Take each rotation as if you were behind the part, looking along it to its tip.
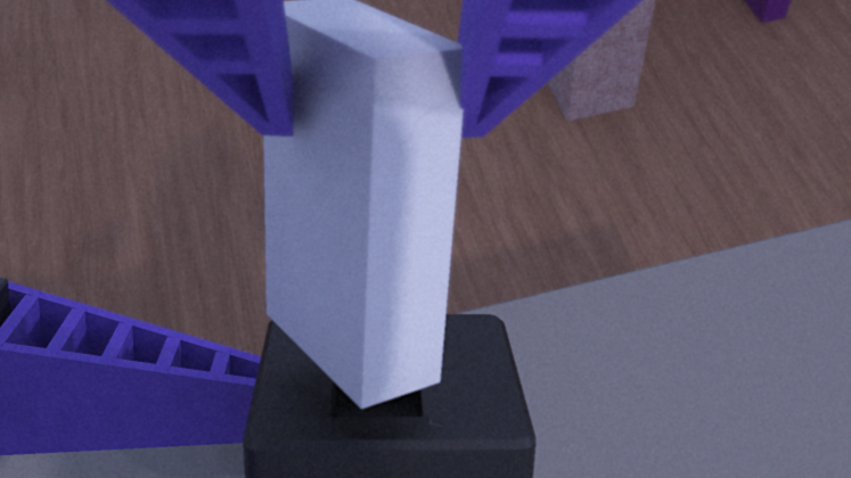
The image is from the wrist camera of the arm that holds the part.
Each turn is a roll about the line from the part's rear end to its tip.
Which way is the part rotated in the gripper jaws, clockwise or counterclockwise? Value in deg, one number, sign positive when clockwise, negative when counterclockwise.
-32
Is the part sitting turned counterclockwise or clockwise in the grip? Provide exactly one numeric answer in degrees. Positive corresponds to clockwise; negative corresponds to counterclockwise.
-32
